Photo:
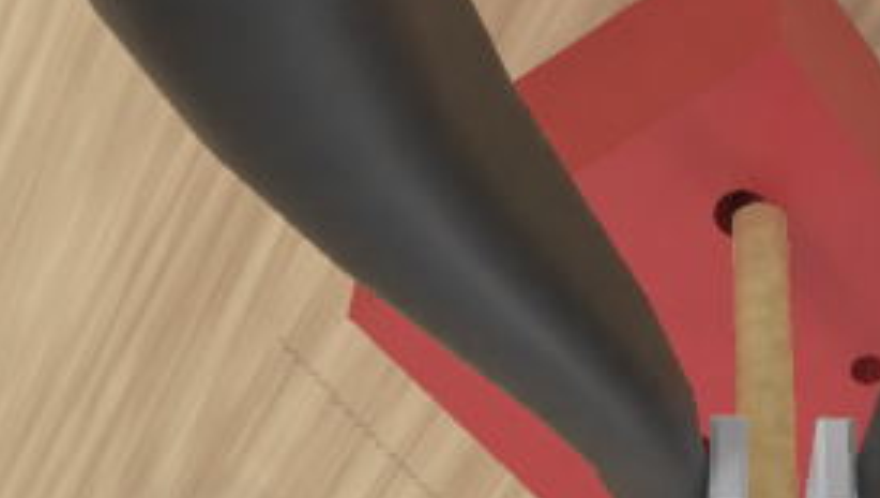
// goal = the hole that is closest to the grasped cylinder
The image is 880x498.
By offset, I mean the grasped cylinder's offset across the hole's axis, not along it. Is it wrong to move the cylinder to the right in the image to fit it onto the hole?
Yes
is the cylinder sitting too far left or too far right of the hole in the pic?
too far right
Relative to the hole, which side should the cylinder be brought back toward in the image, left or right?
Left
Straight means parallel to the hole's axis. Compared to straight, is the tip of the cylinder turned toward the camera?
Yes
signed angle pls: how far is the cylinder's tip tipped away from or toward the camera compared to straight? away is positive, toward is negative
-17°
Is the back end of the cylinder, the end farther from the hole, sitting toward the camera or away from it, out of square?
Away from it
